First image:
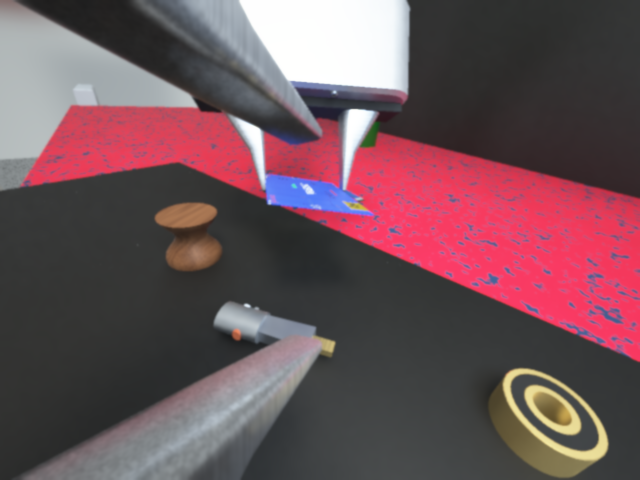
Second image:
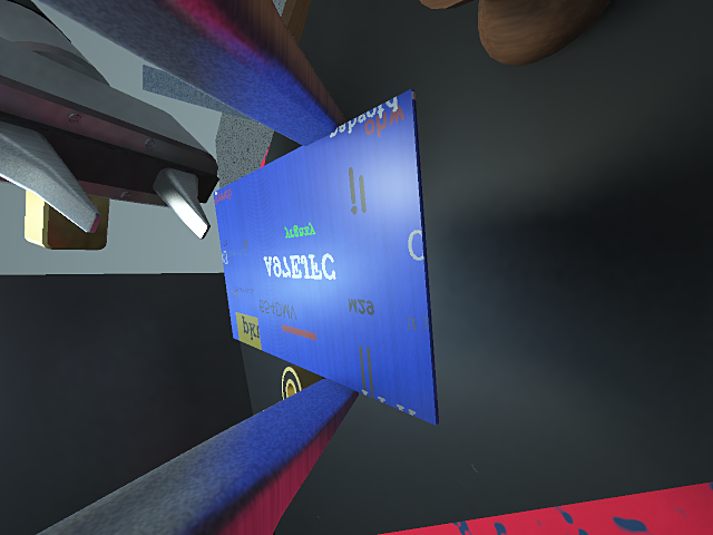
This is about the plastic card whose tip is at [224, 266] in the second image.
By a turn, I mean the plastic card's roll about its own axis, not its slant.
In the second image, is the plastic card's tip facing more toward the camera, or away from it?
Away

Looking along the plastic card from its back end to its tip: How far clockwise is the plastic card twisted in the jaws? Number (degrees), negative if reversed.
-7.6
